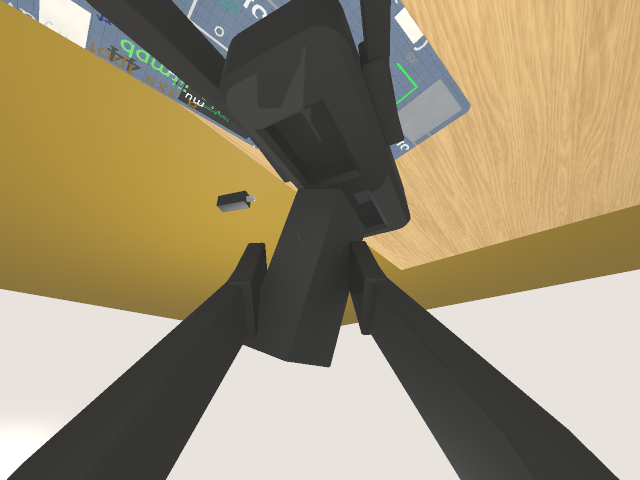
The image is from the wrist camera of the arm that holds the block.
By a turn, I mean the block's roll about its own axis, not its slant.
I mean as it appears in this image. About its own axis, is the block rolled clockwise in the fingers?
No
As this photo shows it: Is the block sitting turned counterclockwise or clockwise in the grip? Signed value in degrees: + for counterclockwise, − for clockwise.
+29
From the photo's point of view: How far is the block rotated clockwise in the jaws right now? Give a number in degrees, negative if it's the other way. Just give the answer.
-29
